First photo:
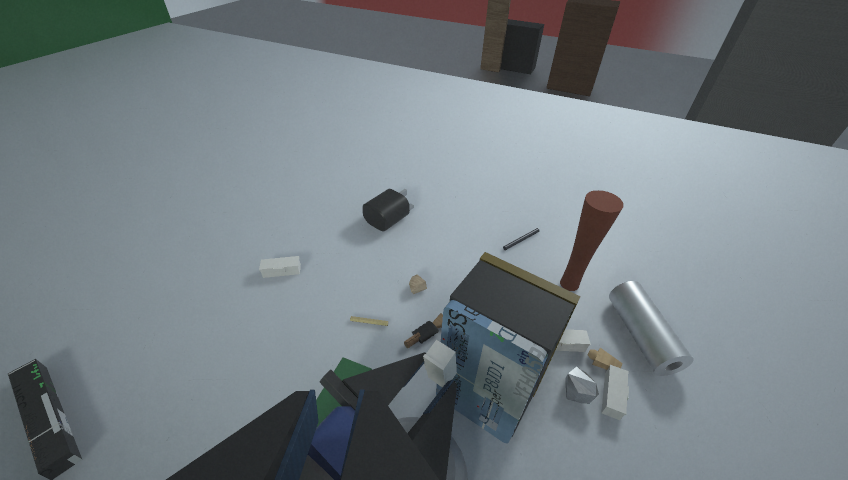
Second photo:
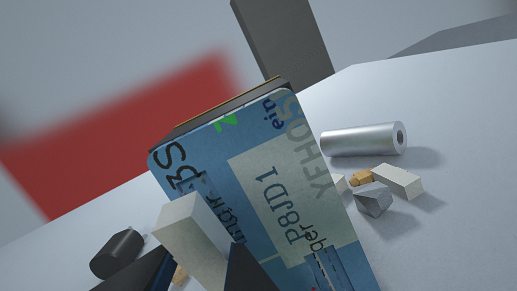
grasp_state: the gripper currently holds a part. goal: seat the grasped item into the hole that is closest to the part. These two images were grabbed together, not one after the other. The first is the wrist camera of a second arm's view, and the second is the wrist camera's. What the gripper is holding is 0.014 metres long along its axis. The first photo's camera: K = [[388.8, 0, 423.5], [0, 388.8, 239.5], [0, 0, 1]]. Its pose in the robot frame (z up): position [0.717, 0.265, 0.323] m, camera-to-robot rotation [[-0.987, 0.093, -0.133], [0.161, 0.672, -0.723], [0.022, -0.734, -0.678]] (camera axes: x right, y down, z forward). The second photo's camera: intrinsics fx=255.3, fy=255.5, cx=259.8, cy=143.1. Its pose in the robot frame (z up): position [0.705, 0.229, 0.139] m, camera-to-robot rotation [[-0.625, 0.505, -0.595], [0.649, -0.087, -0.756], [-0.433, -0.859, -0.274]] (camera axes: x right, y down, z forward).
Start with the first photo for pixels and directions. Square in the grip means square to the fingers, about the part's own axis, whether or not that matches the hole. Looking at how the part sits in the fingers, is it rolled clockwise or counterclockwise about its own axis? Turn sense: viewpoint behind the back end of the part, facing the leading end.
counterclockwise

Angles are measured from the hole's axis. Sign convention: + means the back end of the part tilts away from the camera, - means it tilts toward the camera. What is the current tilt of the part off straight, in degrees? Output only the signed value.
+12

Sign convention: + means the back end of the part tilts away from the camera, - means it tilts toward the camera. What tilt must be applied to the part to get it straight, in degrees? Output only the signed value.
-12

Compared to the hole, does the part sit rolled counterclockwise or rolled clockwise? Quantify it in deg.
clockwise, 1°
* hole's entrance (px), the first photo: x=456, y=346
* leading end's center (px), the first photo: x=447, y=356
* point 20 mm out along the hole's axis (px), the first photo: x=440, y=368
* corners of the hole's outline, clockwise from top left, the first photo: x=449, y=323, x=469, y=335, x=463, y=367, x=445, y=356
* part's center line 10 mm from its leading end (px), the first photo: x=438, y=368
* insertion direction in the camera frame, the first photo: [0.57, -0.55, 0.61]
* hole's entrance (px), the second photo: x=212, y=214
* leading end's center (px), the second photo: x=206, y=230
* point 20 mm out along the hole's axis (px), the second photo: x=203, y=244
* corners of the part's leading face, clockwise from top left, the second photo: x=162, y=204, x=196, y=189, x=243, y=251, x=214, y=263
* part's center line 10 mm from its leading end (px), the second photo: x=203, y=250
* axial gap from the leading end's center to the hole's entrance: 9.9 mm
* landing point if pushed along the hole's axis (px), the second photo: x=210, y=216
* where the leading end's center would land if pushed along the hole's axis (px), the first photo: x=455, y=346

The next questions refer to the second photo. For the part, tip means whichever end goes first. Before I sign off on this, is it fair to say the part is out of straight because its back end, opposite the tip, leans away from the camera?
Yes

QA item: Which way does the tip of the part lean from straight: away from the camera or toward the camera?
The tip leans 10° toward the camera.
